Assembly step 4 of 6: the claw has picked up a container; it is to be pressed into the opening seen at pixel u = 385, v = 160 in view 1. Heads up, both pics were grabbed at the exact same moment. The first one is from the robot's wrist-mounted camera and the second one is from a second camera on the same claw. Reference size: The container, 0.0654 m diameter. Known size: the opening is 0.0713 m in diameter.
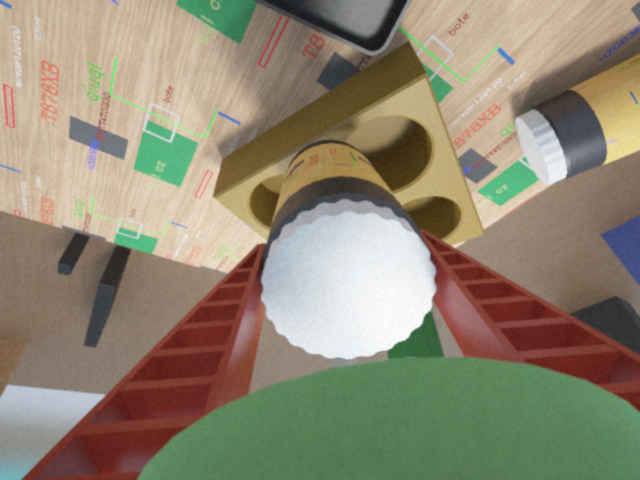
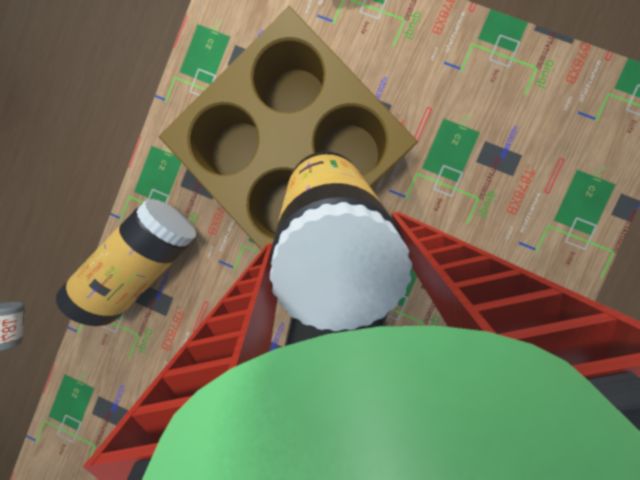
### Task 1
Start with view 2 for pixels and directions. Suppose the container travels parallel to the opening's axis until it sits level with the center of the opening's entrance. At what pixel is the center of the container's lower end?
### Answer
(325,190)

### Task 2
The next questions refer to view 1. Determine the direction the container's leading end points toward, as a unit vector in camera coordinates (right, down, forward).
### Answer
[-0.02, -0.43, 0.90]

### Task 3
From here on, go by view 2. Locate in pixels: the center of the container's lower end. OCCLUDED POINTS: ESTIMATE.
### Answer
(324,187)

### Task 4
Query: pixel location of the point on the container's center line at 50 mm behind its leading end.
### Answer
(328,207)

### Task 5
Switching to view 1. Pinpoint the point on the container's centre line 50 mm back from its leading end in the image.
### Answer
(333,207)

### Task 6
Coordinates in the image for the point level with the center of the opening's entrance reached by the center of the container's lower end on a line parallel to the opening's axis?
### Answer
(327,167)

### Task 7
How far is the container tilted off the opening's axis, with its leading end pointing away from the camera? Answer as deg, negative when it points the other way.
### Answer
+25

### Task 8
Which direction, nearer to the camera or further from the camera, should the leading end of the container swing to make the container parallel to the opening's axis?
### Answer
nearer

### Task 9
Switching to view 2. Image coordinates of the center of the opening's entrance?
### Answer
(282,204)

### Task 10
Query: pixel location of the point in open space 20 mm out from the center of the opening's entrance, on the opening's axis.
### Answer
(278,203)

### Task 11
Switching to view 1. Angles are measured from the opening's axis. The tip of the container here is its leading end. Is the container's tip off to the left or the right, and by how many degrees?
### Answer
The left, 5°

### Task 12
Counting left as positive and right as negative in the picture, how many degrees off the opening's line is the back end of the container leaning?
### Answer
-5°

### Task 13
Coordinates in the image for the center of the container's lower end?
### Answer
(329,184)

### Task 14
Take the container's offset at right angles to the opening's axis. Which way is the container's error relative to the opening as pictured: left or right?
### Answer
Left

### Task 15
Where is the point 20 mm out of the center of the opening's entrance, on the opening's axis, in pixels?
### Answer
(389,177)
